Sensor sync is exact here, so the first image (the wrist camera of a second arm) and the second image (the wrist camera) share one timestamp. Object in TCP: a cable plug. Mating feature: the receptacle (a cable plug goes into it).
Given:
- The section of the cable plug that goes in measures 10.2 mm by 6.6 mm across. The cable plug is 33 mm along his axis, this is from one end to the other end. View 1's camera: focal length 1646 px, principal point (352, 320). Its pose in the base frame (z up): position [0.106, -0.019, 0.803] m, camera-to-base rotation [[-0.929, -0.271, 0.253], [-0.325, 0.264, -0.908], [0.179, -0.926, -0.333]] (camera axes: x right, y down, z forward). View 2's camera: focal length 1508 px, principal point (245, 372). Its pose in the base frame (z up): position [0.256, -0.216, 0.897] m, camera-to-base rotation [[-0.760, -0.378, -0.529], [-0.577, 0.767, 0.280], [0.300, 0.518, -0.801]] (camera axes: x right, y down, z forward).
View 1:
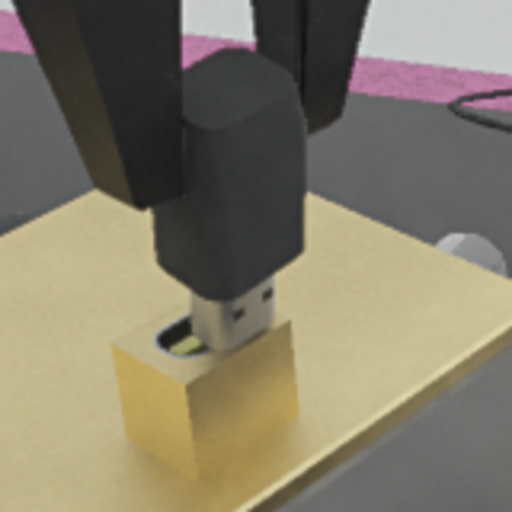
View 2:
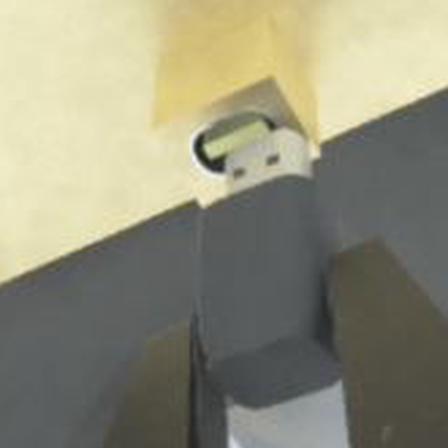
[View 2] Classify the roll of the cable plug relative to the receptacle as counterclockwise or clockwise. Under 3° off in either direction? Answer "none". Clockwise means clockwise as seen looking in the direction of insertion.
none
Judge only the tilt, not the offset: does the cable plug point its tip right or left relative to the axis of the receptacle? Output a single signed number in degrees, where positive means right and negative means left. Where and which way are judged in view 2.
-1
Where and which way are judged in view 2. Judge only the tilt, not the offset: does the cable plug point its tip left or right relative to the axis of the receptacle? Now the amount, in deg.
1° left
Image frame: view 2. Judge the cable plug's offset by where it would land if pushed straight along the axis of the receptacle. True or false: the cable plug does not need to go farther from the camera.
True
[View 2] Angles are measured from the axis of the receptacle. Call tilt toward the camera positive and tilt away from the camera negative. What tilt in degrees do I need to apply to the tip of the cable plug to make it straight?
-11°
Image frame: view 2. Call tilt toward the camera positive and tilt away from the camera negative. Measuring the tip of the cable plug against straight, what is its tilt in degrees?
+11°
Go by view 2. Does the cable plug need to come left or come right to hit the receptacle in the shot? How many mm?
Left, 3.8 mm
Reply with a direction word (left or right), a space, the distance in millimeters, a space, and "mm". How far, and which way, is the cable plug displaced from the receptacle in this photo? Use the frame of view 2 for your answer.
right 3.8 mm
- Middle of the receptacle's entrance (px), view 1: (201, 330)
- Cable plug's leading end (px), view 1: (234, 321)
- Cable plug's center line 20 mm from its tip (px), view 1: (228, 187)
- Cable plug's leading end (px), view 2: (267, 154)
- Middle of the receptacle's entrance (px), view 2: (236, 143)
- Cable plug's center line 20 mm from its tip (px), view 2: (272, 280)
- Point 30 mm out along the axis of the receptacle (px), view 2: (235, 301)
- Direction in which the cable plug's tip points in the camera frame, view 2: [-0.02, -0.80, 0.60]
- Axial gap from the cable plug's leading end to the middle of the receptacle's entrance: 0.9 mm
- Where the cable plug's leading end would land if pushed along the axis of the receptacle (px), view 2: (267, 150)
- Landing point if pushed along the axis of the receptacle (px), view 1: (234, 328)
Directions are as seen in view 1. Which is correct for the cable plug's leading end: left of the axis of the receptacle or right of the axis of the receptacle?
Right
